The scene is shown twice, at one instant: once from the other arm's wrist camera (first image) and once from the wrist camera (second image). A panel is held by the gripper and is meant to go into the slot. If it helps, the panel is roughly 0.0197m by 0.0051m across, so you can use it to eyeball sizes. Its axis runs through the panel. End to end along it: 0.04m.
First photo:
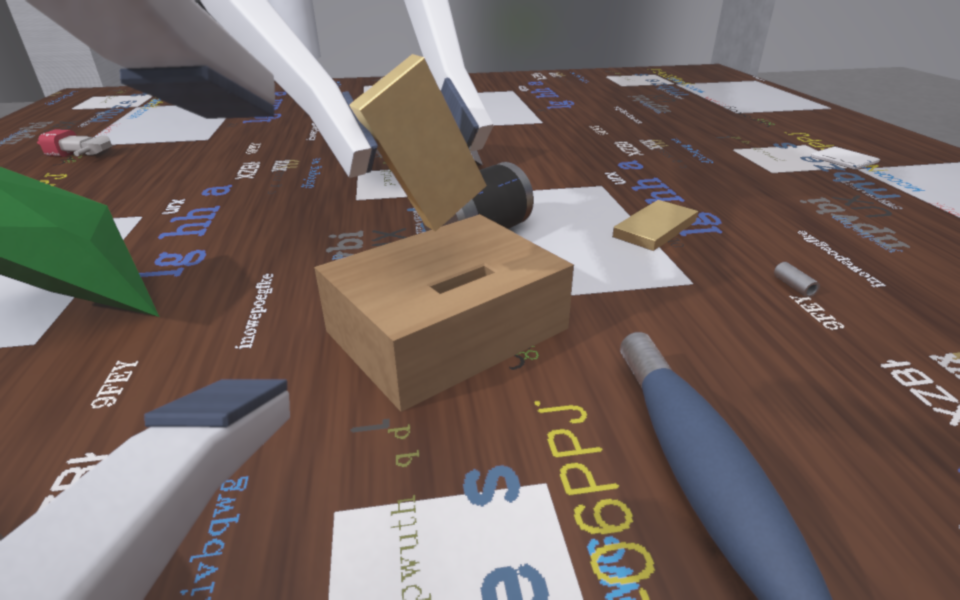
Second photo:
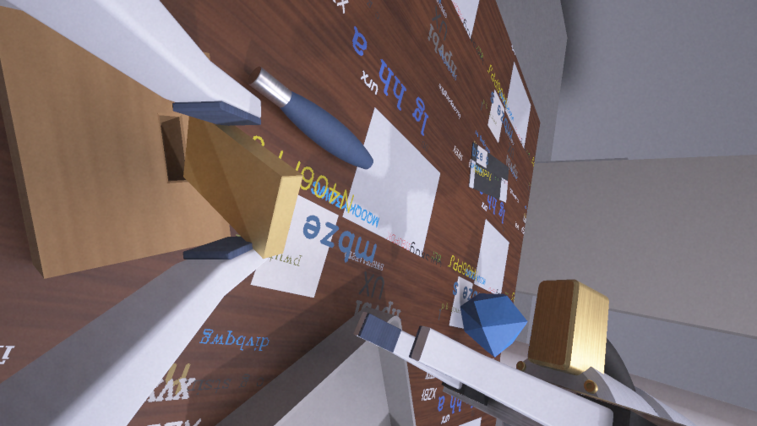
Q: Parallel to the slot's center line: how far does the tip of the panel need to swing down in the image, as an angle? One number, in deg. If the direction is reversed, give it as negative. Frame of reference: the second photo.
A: 26.9
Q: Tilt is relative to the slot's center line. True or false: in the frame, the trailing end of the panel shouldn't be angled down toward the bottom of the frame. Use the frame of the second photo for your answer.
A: True
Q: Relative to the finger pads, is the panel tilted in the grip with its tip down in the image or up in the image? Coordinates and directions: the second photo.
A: Up
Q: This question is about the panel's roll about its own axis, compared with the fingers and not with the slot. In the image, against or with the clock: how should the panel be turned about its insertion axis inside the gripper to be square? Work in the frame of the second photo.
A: with the clock
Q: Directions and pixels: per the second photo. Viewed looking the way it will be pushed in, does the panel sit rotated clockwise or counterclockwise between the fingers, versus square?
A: counterclockwise
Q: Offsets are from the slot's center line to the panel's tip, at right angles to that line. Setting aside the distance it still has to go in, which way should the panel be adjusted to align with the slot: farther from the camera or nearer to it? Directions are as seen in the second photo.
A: Farther
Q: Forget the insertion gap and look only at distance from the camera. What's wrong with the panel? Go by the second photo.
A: Too close to the camera.
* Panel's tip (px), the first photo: [456, 205]
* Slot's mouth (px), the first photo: [463, 277]
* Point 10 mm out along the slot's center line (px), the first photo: [462, 247]
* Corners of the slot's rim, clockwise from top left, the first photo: [429, 284], [484, 264], [495, 271], [440, 292]
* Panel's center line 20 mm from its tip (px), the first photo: [424, 149]
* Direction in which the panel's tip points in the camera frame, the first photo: [0.37, 0.59, 0.72]
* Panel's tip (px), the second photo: [196, 142]
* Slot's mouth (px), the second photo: [174, 148]
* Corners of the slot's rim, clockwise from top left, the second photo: [159, 114], [179, 116], [188, 180], [169, 181]
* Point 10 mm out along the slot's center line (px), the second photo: [187, 146]
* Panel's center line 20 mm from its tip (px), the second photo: [234, 176]
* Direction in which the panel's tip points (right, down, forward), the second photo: [-0.72, -0.50, 0.48]
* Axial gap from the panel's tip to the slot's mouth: 22.0 mm
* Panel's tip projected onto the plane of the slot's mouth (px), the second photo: [165, 148]
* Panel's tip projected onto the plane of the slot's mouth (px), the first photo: [458, 274]
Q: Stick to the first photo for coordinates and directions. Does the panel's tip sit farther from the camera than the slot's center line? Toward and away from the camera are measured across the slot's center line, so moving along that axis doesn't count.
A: Yes
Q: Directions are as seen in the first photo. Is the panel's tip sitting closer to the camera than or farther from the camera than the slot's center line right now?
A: Farther
